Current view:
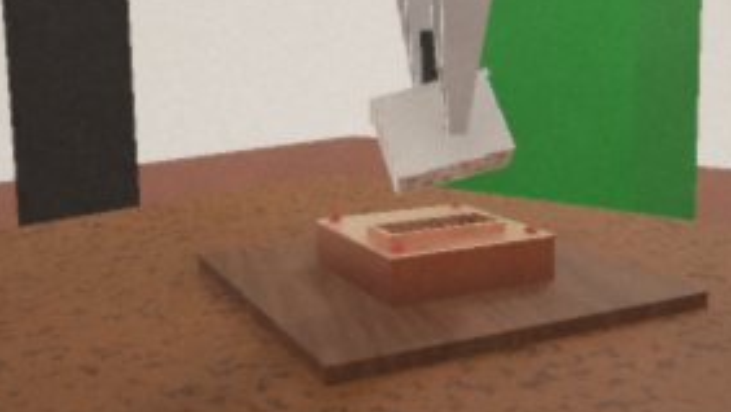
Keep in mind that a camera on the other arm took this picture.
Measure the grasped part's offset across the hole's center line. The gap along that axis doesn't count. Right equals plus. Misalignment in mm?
6.3 mm
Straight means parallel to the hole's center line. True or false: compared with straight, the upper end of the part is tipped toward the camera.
False
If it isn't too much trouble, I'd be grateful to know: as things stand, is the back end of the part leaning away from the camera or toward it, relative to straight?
Away
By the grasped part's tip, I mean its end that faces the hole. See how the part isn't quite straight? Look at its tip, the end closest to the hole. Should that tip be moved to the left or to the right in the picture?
Left
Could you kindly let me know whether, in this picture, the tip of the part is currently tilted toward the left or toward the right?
The tip is tilted toward the right.
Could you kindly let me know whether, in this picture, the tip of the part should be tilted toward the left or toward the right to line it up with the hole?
The tip should be tilted toward the left.
